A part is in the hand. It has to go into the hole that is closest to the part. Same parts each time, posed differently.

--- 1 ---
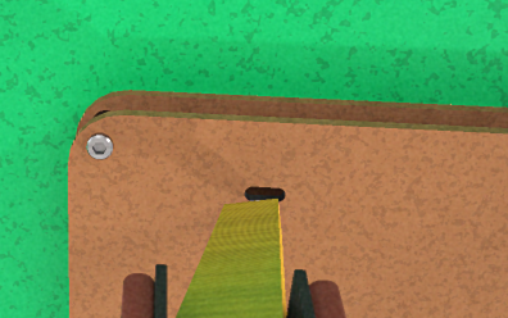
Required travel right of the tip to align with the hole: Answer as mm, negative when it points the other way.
2
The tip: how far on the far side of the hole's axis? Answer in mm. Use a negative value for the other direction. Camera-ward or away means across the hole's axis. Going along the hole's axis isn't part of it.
1
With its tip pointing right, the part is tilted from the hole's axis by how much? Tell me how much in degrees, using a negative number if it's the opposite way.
3.6
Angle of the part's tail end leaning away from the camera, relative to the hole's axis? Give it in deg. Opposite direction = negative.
-12.4
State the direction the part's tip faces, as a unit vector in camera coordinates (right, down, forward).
[0.21, -0.33, 0.92]

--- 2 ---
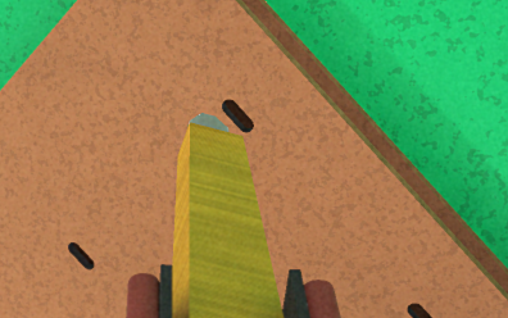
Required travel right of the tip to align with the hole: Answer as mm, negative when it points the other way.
2
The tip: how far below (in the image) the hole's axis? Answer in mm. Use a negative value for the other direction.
-2
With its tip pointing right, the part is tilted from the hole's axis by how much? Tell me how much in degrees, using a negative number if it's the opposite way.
-19.3
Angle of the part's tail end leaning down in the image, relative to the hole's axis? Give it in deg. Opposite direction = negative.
9.3
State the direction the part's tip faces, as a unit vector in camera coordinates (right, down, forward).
[0.06, -0.60, 0.80]

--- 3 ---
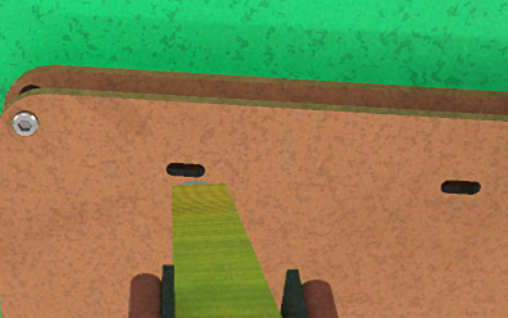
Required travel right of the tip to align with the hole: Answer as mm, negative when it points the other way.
-2
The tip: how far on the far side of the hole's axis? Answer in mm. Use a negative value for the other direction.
-1
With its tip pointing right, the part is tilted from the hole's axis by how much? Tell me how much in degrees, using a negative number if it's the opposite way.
-2.3
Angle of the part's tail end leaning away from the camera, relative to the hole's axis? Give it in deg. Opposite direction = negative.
-13.4
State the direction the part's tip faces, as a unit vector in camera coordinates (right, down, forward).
[0.04, -0.40, 0.92]

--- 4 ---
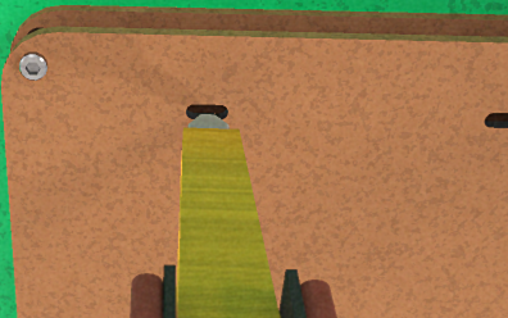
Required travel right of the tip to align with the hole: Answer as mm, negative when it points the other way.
0
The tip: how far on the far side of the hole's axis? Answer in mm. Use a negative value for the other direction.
0
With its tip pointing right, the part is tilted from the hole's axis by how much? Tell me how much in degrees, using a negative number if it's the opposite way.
0.0
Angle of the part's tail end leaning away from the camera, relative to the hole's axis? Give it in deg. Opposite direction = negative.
0.0
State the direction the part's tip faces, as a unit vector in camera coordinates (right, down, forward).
[0.06, -0.60, 0.80]

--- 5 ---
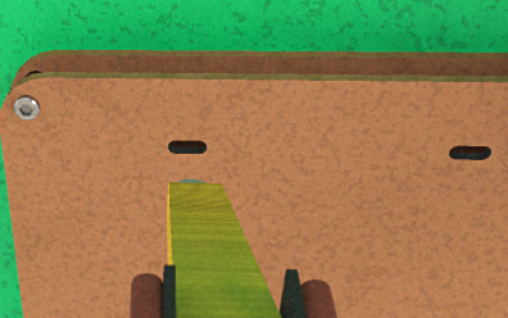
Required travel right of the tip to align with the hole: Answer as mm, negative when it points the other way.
-1
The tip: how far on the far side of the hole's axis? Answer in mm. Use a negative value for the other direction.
1
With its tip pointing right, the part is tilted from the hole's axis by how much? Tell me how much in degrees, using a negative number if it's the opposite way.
-5.1
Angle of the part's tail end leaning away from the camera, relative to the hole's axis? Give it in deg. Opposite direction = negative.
-13.7
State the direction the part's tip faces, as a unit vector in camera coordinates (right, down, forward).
[0.03, -0.40, 0.91]

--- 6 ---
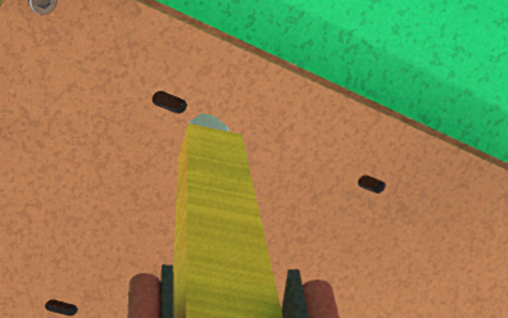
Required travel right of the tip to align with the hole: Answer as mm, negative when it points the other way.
-3
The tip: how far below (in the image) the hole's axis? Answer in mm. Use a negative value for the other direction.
-1
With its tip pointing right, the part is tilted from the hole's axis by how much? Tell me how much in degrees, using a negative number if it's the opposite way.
18.7
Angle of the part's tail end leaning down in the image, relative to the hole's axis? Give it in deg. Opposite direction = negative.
4.4
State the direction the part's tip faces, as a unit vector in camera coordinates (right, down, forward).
[0.06, -0.60, 0.80]

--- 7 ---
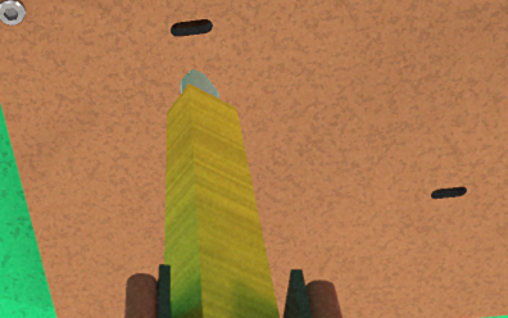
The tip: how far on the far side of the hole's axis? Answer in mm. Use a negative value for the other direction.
2
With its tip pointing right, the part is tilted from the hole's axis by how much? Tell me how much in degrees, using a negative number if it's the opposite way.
2.2
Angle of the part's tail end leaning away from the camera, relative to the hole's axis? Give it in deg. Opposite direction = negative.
-2.9
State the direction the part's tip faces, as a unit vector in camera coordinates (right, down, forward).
[0.03, -0.72, 0.70]

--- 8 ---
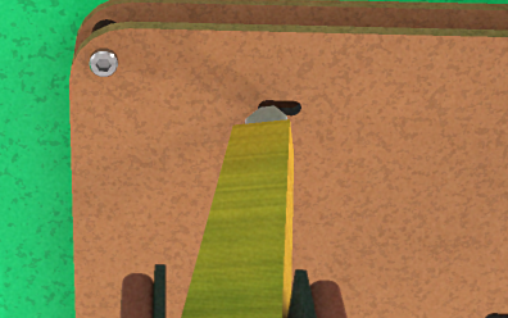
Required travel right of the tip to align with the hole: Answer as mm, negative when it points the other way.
2
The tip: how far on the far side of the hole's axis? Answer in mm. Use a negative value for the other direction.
-1
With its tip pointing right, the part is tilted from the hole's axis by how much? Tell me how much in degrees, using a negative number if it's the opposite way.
8.0
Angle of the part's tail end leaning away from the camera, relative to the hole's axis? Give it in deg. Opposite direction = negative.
-3.9
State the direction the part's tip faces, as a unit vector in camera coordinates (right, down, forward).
[0.21, -0.62, 0.76]
